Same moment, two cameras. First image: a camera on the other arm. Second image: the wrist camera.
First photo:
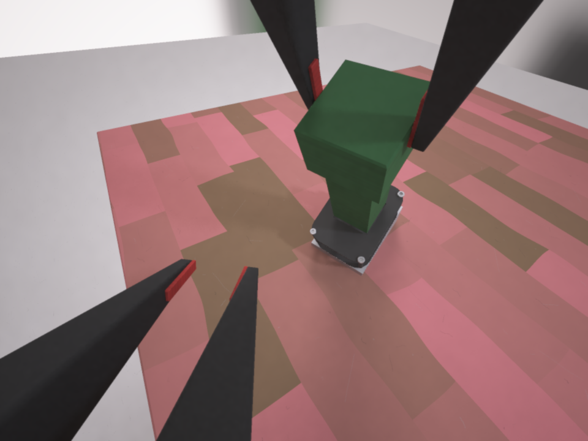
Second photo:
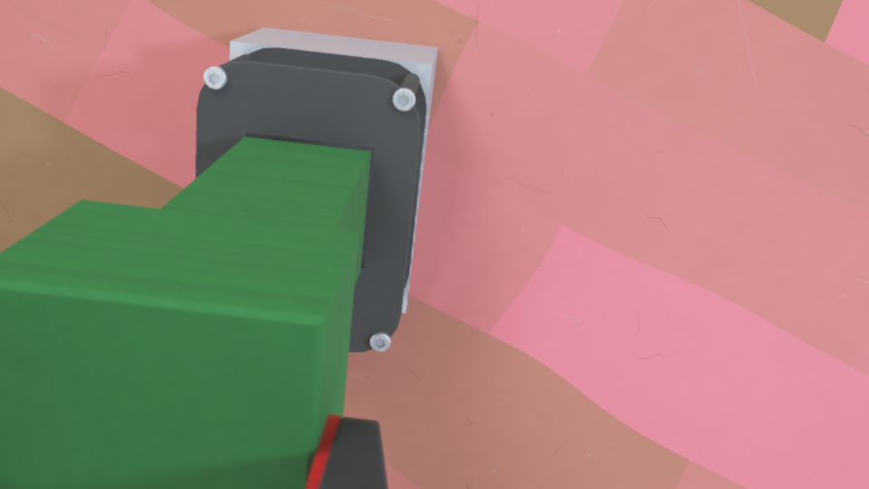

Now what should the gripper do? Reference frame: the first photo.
It's lined up and straight, so guide it straight in.
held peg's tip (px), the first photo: (359,209)
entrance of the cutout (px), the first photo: (359,210)
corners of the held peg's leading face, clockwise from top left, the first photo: (352,186), (385,202), (366,233), (333,215)
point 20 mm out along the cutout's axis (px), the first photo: (359,202)
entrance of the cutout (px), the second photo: (306,201)
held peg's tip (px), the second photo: (304,204)
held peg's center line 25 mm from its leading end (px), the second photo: (287,231)
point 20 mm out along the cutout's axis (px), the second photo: (293,222)
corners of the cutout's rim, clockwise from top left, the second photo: (246,132), (374,147), (364,268), (241,253)
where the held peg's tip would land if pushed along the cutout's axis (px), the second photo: (306,201)
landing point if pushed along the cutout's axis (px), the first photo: (359,210)
